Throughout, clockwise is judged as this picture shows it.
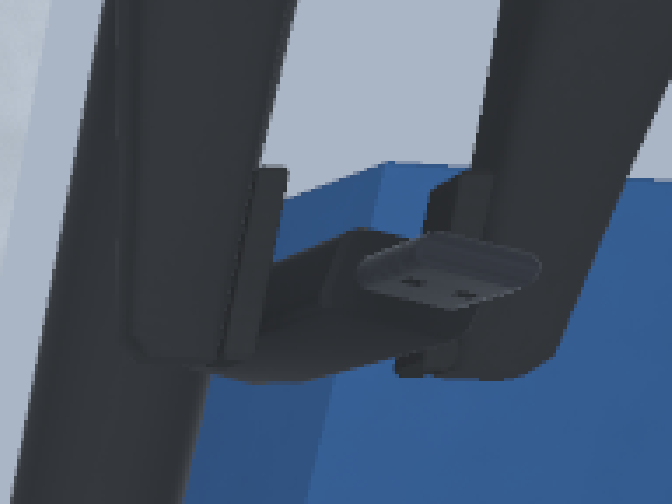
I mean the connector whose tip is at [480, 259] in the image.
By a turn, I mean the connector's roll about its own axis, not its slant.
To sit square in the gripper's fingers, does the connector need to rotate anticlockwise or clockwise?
anticlockwise

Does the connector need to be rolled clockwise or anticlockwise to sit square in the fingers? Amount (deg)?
anticlockwise, 10 degrees
